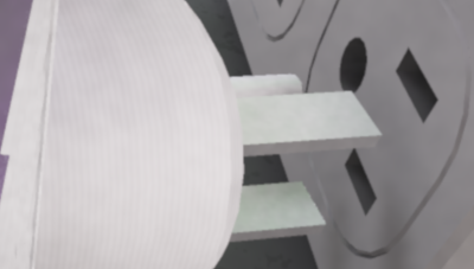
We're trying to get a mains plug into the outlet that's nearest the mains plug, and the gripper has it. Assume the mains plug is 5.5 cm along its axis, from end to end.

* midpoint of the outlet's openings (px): (369, 102)
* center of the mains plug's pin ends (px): (317, 131)
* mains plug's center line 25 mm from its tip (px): (93, 146)
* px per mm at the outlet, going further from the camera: 4.9
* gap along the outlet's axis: 4.0 mm
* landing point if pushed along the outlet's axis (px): (353, 132)
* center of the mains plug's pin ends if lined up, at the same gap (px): (331, 101)
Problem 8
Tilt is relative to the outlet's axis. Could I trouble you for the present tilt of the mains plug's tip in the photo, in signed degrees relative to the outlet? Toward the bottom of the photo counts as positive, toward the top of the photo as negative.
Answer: -4.4°
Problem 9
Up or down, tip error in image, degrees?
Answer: Up 4.4°
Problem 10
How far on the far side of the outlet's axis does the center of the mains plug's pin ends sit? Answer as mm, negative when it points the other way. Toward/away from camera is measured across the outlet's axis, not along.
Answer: 2.7
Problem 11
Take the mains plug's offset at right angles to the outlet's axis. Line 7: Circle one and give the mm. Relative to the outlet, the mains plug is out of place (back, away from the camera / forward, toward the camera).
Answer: Back, away from the camera, 2.7 mm
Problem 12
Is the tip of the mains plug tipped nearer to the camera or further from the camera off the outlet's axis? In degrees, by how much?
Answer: further, 8.9°
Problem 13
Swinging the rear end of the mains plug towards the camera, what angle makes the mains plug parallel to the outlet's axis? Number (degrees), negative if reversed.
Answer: -8.9
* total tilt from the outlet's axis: 9.9°
